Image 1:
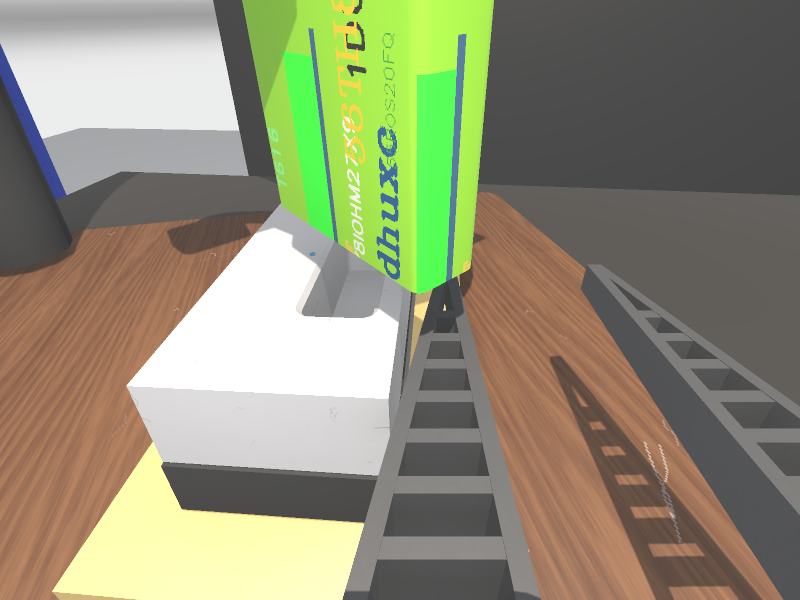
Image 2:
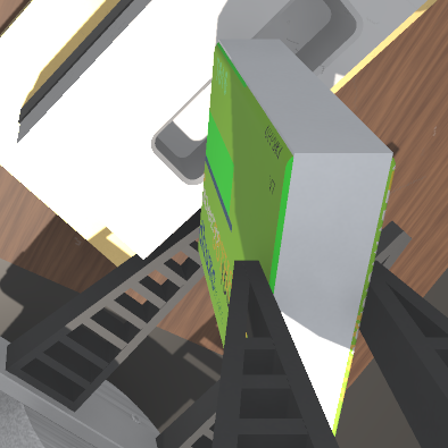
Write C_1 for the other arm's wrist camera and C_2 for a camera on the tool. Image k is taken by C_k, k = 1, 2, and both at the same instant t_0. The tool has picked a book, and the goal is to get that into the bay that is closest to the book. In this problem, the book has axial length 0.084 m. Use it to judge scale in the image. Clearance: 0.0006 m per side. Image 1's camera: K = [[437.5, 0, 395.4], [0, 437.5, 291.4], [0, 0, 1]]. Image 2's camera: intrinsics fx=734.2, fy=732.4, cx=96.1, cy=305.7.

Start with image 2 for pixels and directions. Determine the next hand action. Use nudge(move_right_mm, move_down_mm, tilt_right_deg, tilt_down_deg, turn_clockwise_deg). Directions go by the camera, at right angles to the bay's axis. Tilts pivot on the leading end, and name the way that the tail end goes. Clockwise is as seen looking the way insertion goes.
nudge(6.5, -15.2, 2, -2, 44)
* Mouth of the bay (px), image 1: (355, 255)
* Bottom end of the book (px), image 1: (363, 231)
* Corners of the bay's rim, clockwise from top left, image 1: (344, 215), (394, 216), (371, 315), (297, 312)
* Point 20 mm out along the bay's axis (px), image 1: (350, 194)
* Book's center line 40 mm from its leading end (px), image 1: (350, 61)
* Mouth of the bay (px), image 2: (253, 87)
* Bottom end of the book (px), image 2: (237, 155)
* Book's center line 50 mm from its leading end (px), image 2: (274, 235)
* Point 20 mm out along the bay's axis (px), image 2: (270, 104)
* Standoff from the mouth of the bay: 15 mm
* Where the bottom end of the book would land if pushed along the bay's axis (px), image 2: (226, 140)
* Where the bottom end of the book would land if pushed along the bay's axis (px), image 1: (367, 281)
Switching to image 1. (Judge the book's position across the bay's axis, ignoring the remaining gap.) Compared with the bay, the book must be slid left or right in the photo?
Left
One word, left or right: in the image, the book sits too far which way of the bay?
right
